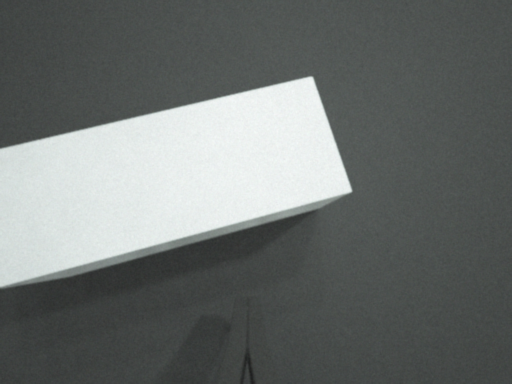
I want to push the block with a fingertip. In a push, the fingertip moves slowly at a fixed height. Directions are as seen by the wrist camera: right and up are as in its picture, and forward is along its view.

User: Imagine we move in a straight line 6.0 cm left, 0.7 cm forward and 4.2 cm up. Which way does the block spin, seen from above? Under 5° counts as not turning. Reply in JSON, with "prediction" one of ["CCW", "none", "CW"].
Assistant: {"prediction": "CW"}
